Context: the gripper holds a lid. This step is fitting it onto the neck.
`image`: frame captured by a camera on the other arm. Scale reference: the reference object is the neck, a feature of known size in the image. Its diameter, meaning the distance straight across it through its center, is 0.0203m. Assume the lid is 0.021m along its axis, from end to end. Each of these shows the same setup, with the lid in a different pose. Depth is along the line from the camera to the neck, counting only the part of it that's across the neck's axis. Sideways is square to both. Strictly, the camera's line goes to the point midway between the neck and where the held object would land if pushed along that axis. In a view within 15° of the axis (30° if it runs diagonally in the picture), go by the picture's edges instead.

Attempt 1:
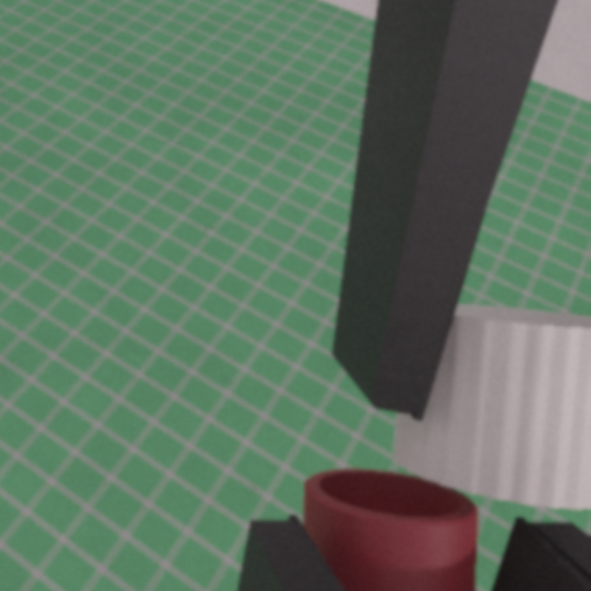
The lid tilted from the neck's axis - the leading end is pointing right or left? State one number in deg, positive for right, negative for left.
-2.5
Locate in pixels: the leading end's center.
(500, 475)
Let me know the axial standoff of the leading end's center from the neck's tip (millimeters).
2.7

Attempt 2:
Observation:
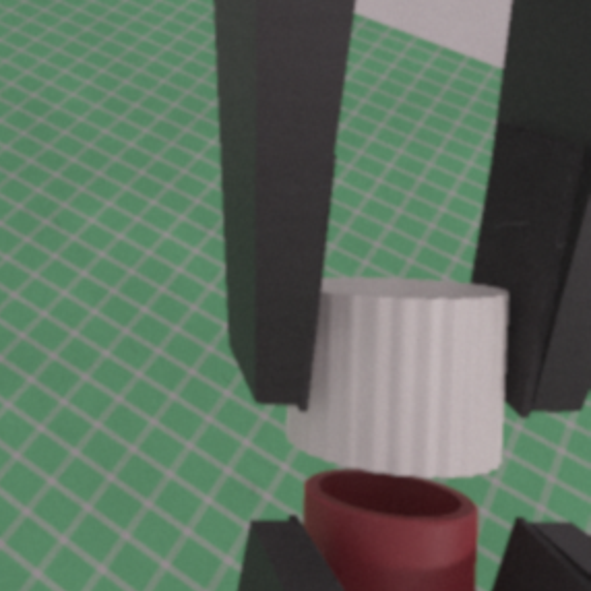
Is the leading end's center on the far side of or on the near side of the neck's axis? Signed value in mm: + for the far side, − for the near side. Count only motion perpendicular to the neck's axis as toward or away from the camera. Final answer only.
0.0
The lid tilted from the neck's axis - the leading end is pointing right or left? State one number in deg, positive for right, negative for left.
0.0
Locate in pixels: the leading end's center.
(387, 445)
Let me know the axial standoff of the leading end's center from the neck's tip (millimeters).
6.3

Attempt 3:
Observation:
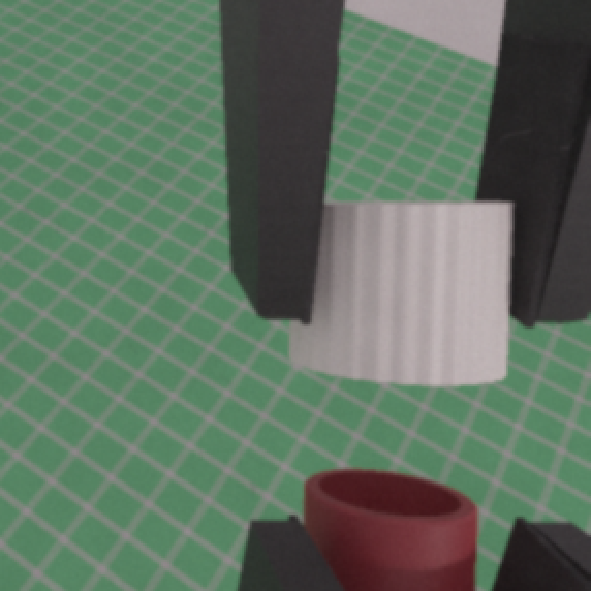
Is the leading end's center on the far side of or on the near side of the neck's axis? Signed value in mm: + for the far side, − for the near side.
0.0
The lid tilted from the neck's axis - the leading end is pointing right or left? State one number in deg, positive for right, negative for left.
0.0
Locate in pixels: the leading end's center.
(391, 363)
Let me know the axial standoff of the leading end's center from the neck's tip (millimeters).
17.2

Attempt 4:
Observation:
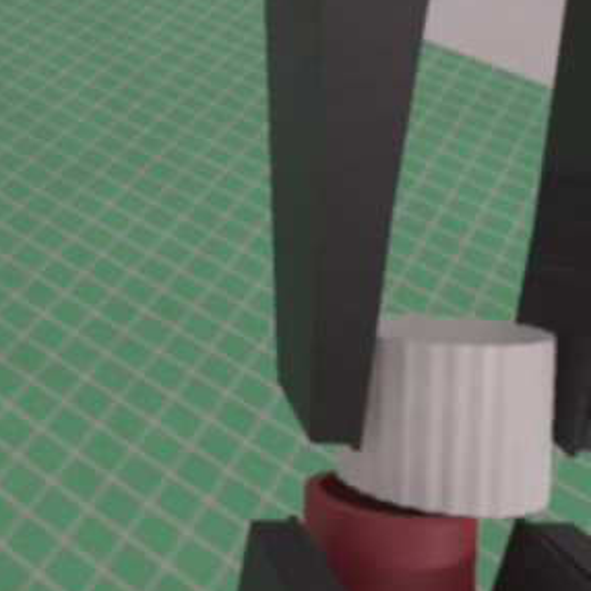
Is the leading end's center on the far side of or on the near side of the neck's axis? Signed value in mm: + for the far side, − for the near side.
7.1
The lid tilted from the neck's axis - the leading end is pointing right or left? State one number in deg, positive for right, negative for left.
0.1
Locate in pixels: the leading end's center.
(435, 481)
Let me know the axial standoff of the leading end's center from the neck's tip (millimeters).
0.3

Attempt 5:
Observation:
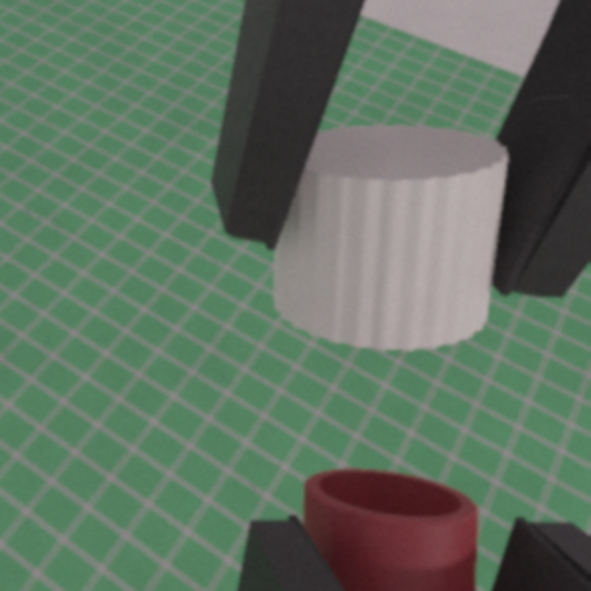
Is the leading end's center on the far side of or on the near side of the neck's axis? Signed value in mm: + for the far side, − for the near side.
0.2
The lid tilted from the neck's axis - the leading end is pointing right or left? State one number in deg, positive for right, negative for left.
-2.3
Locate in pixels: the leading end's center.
(374, 305)
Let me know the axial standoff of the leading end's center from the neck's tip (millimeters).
24.8

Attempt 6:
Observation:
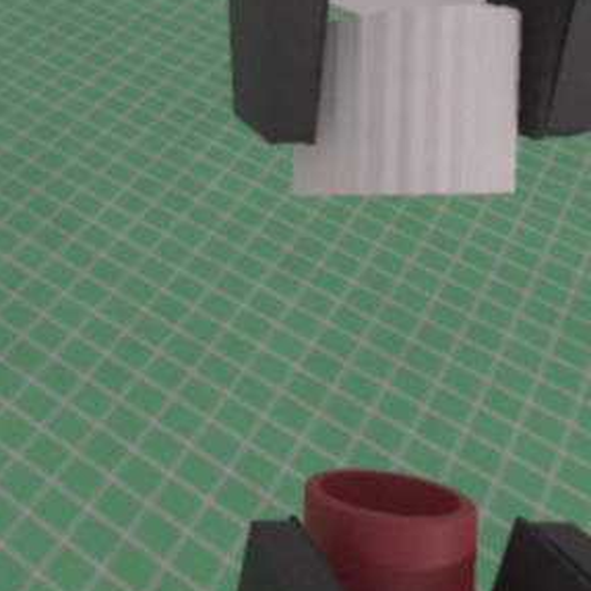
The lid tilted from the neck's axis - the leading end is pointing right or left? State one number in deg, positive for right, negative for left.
0.4
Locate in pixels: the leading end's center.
(397, 193)
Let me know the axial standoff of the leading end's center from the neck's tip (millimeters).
39.5

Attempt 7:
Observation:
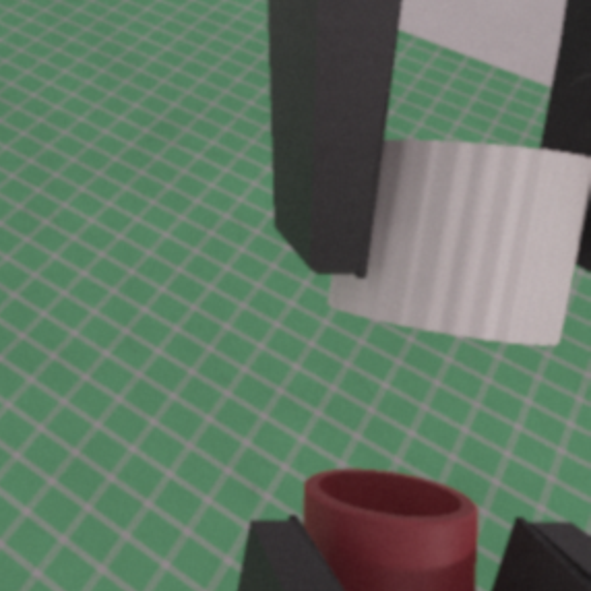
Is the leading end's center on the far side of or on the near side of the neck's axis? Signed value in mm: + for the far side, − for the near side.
-3.0
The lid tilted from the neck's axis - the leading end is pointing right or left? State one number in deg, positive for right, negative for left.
-7.2
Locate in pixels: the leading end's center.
(435, 321)
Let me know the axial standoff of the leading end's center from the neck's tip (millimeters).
23.6

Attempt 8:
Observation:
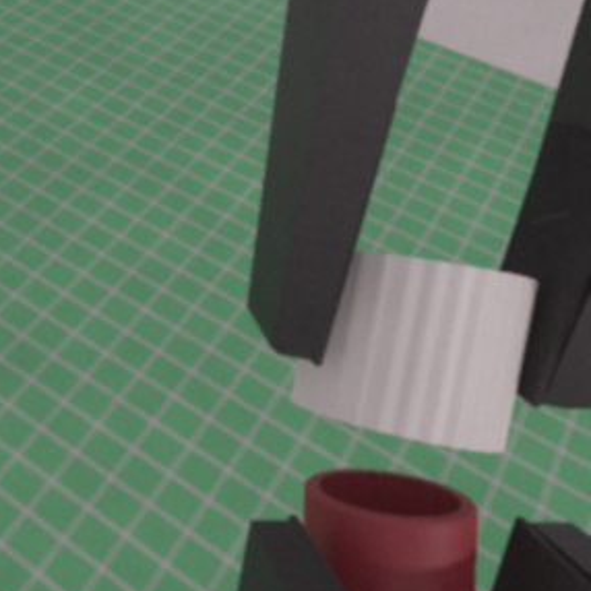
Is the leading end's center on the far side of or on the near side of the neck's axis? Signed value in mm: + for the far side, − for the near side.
-0.2
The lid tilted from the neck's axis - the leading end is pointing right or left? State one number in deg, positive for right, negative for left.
-8.0
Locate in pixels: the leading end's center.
(391, 422)
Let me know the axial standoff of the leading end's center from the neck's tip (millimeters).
9.5
